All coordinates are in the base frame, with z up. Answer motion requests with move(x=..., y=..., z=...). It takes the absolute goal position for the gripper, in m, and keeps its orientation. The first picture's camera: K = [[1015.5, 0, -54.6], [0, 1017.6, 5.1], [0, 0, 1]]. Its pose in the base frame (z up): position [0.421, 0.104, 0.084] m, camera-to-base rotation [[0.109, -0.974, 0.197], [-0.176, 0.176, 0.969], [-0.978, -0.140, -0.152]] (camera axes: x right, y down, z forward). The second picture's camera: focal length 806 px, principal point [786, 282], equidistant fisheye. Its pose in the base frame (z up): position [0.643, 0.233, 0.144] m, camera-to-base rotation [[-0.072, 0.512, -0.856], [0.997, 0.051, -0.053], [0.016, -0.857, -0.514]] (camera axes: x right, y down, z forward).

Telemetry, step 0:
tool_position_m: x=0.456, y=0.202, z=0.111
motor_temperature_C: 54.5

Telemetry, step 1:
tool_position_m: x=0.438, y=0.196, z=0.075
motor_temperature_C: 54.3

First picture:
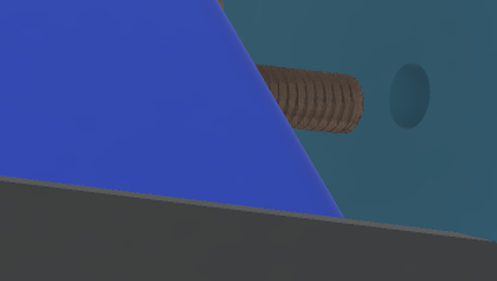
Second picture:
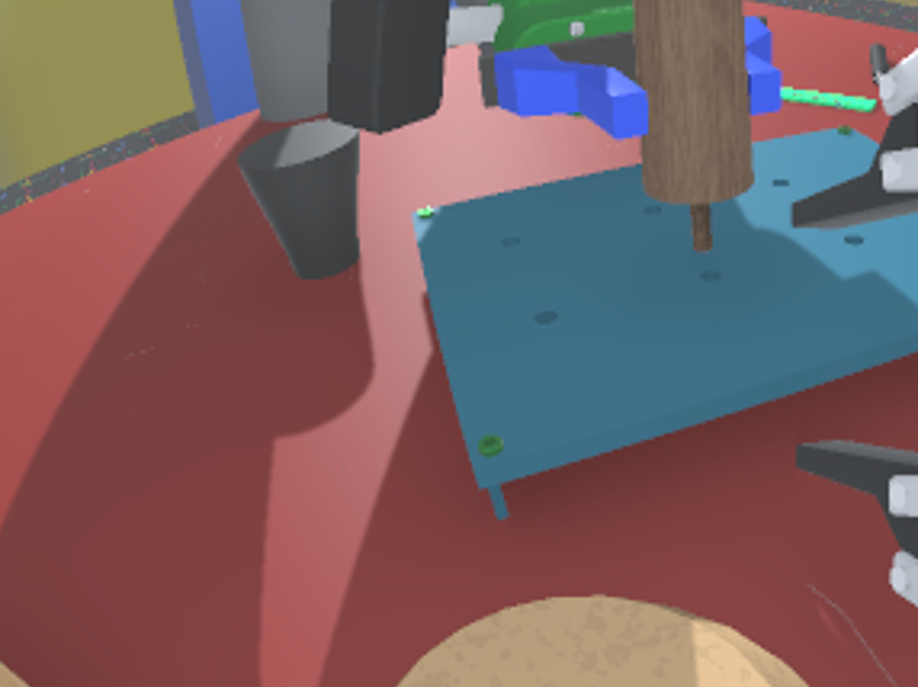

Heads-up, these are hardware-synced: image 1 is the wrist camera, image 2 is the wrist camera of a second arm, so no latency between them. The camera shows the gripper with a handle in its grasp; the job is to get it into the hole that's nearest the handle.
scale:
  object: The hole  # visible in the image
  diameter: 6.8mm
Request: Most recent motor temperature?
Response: 54.3 C
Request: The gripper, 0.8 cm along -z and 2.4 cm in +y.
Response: move(x=0.438, y=0.220, z=0.067)
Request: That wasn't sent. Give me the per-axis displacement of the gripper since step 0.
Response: x=-0.018, y=-0.006, z=-0.036
